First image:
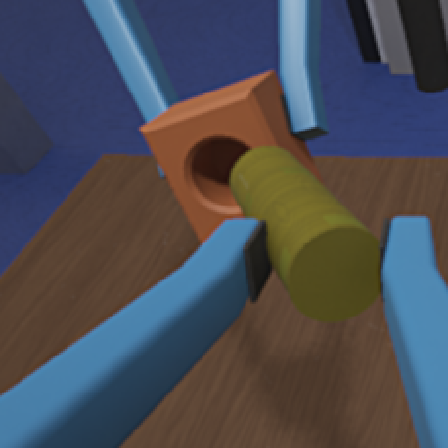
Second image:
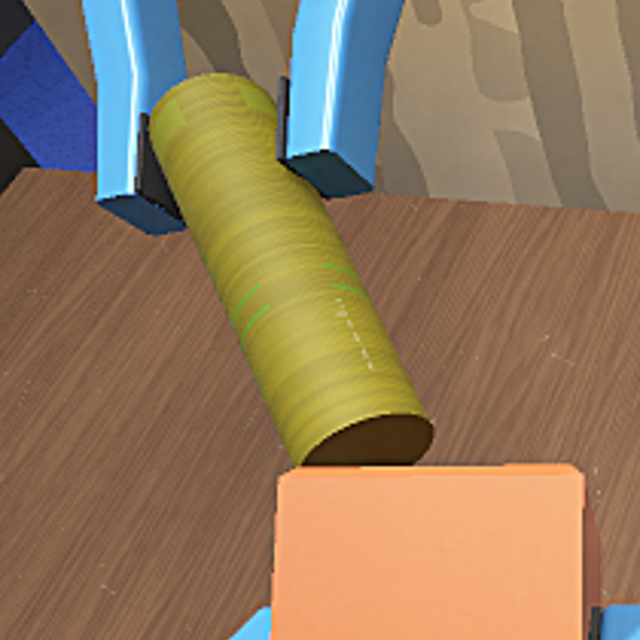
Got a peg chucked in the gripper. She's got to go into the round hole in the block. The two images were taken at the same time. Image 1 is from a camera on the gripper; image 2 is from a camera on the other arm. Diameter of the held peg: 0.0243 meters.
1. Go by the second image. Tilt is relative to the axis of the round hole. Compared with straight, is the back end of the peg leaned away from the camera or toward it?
Away from the camera
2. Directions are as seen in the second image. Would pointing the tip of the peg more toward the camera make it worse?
Yes
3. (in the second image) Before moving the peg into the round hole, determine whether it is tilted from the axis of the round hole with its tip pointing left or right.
Right
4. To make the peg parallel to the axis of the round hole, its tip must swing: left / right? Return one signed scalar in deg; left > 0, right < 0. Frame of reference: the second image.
+24
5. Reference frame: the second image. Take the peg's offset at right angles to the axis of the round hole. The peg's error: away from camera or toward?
Away from the camera.
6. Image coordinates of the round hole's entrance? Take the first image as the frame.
[225, 175]
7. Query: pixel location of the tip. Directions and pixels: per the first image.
[267, 181]
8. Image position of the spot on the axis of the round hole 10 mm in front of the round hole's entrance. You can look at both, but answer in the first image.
[215, 186]
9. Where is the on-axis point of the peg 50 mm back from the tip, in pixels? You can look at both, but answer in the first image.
[309, 235]
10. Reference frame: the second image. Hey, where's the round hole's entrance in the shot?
[462, 503]
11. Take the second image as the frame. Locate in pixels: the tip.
[368, 455]
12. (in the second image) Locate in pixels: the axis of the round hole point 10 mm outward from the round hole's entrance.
[463, 444]
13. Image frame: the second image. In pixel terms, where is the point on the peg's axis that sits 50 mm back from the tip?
[263, 230]
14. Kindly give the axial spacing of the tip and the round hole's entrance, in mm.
9 mm
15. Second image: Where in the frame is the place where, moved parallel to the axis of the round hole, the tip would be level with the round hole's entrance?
[366, 509]
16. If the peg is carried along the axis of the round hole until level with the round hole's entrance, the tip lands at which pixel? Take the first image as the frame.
[274, 171]
